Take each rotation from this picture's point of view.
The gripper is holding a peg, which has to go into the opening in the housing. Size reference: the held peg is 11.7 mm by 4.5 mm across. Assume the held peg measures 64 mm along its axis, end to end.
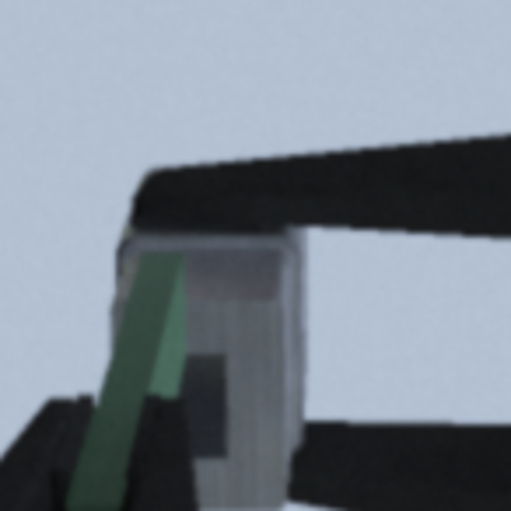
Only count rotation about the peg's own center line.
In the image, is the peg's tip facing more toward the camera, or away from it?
Away
